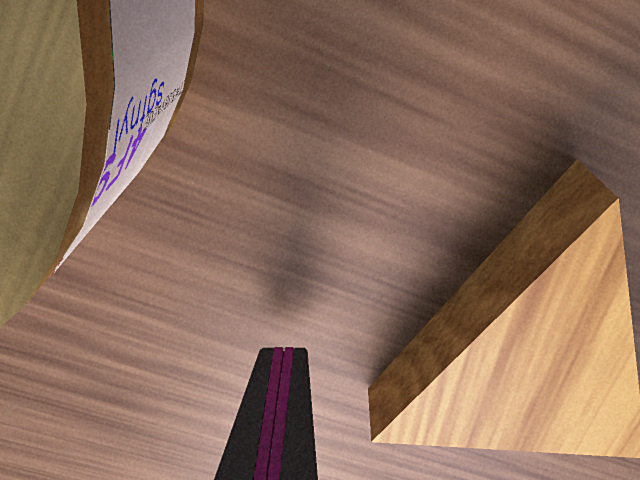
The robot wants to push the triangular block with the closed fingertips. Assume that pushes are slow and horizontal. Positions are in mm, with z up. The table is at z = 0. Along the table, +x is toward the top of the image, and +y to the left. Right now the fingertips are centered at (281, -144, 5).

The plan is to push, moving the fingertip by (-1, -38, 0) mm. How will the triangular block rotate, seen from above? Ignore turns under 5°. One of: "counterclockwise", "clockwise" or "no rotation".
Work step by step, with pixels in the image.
The push goes from (284, 355) to (491, 362).
In the image, it goes mostly right.
The center of mass is at (524, 358). Projected to the push's height, it's at (522, 353).
The push's line passes below the center of mass.
Pushing right, below the center of mass, turns it counterclockwise.
Answer: counterclockwise

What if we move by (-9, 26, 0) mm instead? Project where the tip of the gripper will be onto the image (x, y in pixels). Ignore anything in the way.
(157, 385)

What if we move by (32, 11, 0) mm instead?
(205, 205)

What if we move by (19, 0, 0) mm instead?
(280, 273)

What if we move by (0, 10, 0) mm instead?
(232, 353)
